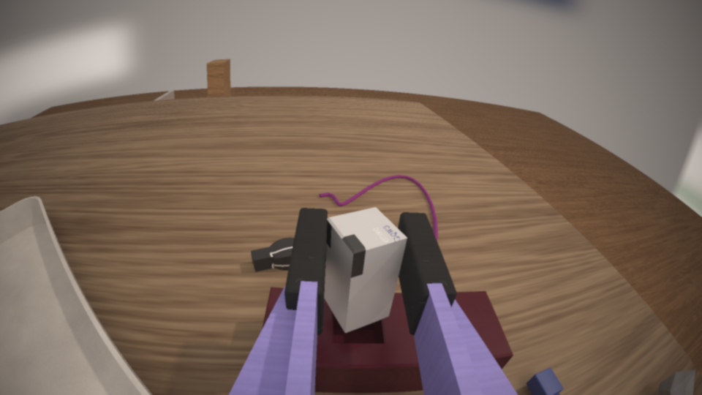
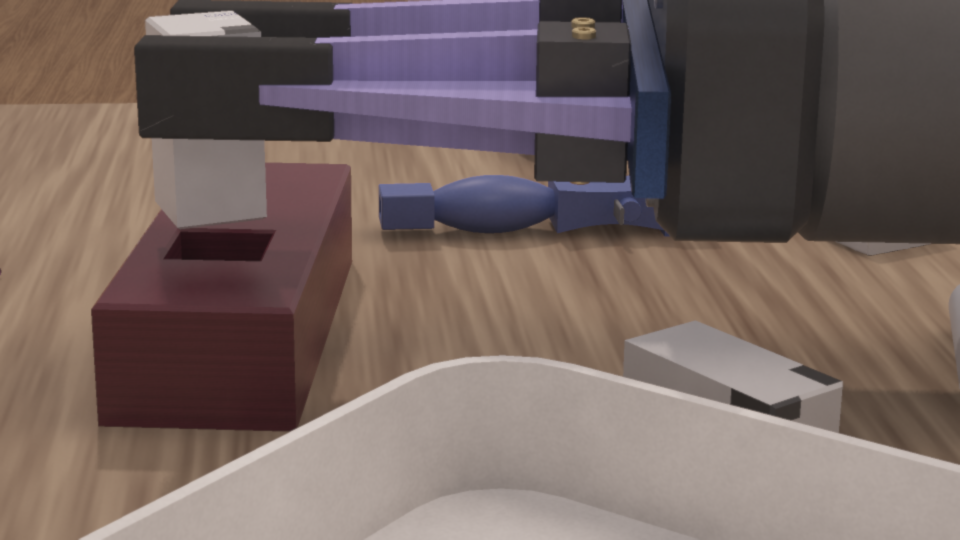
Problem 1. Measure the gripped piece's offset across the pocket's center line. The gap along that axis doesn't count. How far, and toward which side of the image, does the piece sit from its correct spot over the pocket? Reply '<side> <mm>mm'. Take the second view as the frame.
left 1.4mm
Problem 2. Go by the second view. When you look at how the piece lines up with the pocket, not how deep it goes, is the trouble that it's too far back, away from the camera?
No
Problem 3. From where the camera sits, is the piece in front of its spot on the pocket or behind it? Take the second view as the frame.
in front
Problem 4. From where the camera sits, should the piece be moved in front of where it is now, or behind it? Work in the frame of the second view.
behind
